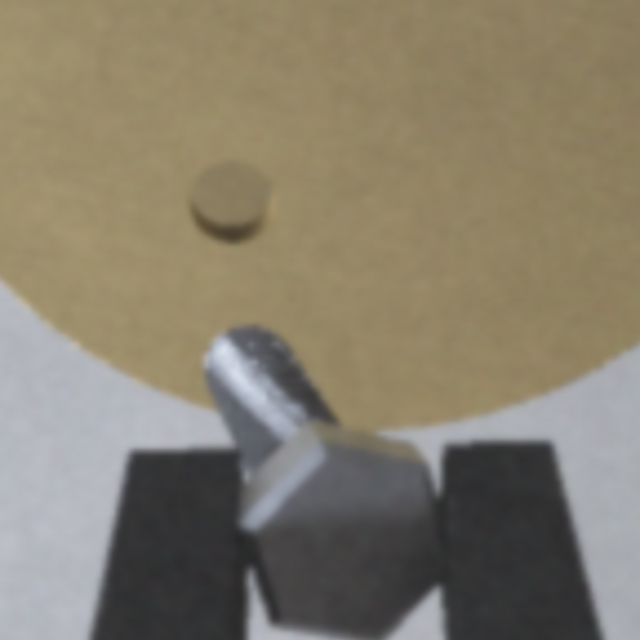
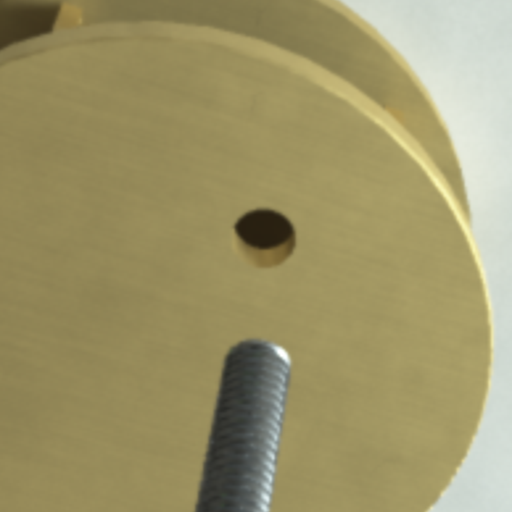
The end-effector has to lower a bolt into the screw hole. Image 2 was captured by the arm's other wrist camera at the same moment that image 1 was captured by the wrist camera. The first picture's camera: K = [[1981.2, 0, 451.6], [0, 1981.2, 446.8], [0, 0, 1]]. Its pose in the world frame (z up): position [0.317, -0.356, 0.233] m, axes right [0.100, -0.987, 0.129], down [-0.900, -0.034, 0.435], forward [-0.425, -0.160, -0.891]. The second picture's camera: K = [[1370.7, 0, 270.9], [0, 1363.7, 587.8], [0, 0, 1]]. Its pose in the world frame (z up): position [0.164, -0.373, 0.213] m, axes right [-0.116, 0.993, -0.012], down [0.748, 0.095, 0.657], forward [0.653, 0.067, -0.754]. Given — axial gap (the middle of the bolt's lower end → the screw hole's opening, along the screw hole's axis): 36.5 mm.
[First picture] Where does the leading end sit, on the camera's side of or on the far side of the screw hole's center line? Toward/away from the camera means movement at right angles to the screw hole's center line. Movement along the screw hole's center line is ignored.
Far side

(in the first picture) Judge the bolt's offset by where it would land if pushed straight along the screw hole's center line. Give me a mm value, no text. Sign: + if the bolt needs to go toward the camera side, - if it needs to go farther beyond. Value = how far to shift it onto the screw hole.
2.6

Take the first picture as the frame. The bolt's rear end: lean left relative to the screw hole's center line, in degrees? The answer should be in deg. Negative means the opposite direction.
-6

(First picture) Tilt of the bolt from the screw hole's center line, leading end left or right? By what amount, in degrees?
Left, 6°

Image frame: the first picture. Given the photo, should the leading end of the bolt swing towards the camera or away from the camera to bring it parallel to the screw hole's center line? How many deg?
Towards, 10°

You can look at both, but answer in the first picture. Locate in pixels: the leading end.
[248, 367]

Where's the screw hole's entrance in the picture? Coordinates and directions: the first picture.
[232, 202]

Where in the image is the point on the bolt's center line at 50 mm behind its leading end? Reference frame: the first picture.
[347, 541]

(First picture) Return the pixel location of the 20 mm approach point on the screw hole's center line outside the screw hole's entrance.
[239, 271]

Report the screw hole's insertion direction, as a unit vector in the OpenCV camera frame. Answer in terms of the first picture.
[-0.13, -0.44, 0.89]

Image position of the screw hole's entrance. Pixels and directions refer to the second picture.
[263, 238]

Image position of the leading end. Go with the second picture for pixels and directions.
[257, 362]

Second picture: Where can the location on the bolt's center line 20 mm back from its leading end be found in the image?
[236, 487]

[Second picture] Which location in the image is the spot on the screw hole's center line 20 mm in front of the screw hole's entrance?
[261, 311]

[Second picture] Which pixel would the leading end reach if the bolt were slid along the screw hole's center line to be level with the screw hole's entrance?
[263, 221]

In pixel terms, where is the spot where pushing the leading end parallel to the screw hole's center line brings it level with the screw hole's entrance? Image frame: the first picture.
[235, 226]
